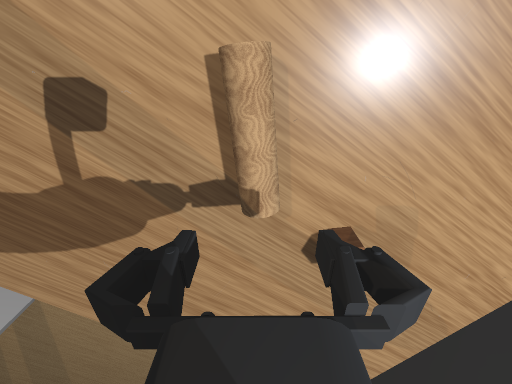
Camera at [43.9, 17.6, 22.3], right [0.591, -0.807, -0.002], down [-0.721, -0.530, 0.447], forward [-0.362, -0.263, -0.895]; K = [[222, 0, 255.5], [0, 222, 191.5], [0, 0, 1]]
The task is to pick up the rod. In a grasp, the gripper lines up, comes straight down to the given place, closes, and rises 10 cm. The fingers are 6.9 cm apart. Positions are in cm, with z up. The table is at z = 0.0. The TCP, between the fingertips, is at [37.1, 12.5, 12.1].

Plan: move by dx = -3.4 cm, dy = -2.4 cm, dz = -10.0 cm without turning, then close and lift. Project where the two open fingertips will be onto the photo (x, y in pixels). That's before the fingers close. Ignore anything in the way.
[223, 212] and [288, 212]

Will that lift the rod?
Yes

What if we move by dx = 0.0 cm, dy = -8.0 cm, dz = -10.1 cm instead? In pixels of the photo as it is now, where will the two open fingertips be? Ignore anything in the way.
[284, 217] and [348, 217]

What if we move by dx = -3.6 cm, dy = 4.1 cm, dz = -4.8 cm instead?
[143, 208] and [231, 207]
